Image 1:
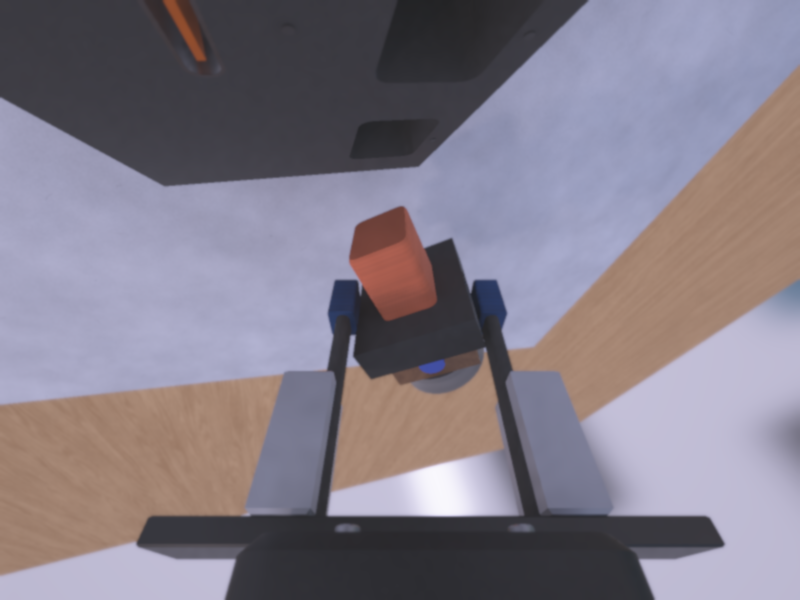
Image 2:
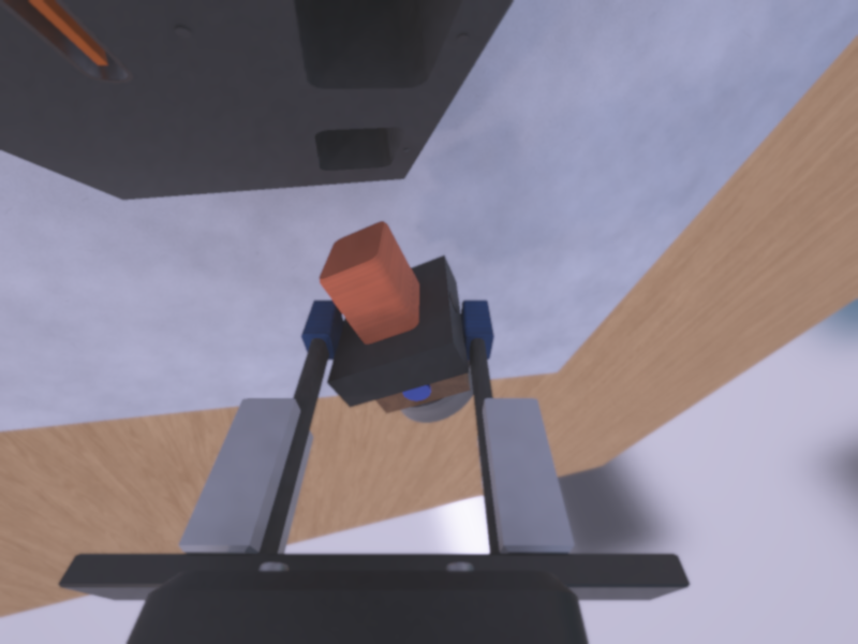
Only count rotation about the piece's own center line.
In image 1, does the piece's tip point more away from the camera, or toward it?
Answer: Toward
